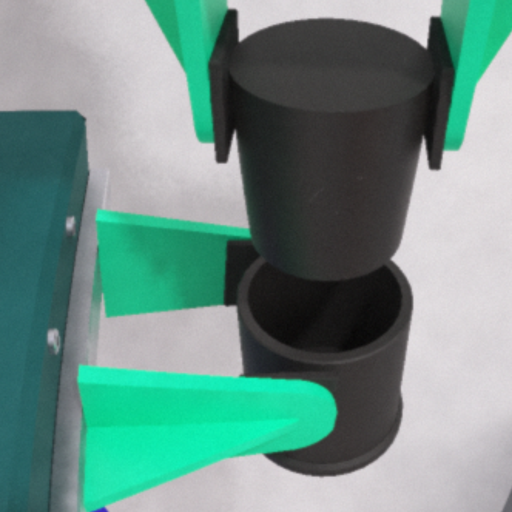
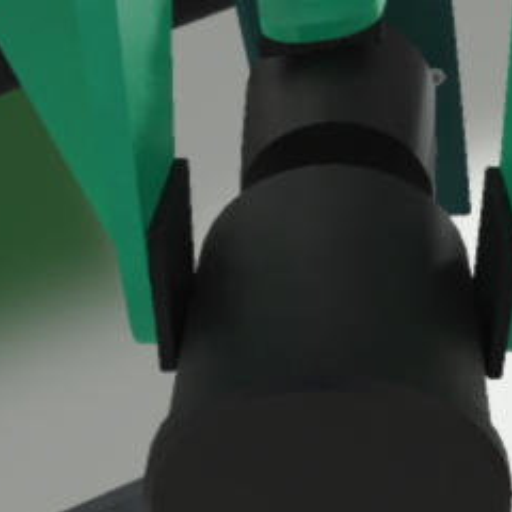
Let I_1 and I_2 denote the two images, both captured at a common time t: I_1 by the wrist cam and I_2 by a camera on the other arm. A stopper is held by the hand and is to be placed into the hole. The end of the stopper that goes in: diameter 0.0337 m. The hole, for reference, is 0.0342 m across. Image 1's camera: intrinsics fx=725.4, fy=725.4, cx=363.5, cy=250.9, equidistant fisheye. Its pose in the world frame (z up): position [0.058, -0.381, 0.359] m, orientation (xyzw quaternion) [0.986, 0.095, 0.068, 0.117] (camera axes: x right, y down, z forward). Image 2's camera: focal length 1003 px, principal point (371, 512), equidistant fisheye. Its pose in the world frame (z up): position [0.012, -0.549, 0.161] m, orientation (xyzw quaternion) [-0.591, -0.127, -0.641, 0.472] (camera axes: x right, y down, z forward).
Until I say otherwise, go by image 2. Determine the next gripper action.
It's lined up and straight, so push it straight in.
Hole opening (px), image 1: (325, 294)
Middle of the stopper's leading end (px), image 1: (326, 227)
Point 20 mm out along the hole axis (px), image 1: (327, 224)
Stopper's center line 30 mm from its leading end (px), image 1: (330, 98)
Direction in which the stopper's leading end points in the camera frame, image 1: [-0.06, 0.74, 0.67]
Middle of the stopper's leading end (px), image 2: (336, 206)
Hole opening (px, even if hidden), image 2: (333, 279)
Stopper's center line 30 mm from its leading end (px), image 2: (339, 118)
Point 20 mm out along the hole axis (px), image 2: (336, 204)
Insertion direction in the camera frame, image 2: [0.01, 0.77, -0.64]
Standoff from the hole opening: 19.3 mm
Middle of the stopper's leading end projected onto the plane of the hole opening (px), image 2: (334, 279)
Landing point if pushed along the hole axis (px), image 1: (324, 294)
